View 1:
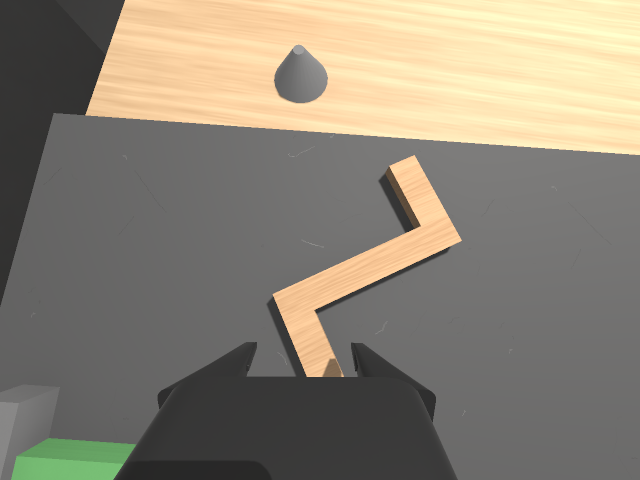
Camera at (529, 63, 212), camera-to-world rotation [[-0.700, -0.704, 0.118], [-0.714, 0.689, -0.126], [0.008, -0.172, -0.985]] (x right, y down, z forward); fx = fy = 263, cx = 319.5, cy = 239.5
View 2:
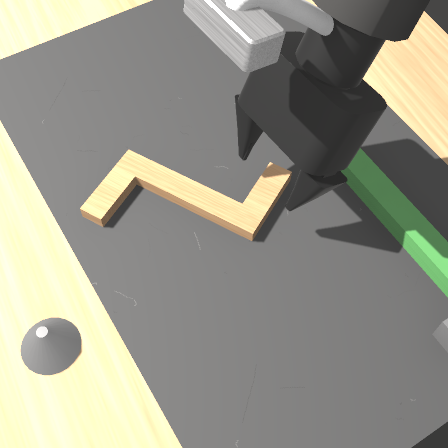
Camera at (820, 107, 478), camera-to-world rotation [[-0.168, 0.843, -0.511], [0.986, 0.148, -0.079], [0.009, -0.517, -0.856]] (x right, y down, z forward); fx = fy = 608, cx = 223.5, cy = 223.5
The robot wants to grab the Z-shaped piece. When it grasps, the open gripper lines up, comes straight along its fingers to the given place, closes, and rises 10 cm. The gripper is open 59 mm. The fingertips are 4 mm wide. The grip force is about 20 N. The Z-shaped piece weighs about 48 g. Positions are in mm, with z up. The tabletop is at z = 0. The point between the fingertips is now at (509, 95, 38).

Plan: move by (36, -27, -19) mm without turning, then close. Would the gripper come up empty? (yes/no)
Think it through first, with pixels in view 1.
Open fingertips: (257, 274) and (338, 274)
Their height above the table: 19 mm
Way in: clear.
Between the pads: nothing. They close 5 mm short of it.
Answer: yes
